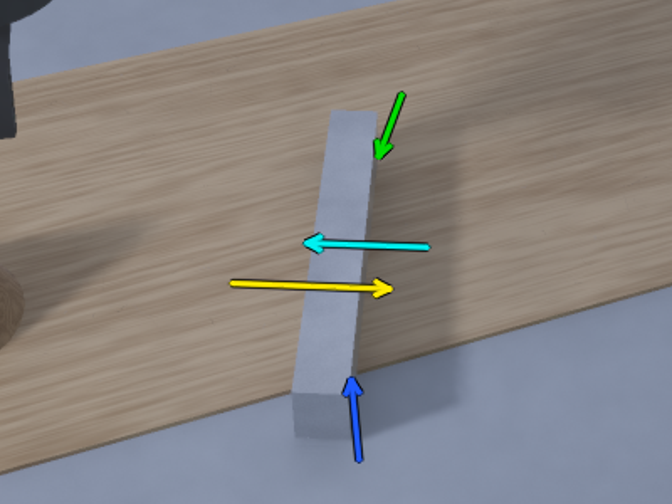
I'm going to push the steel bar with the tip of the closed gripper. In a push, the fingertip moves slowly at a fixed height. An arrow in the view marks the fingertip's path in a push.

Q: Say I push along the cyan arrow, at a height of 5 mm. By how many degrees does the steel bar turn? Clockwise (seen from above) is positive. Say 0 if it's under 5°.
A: -22
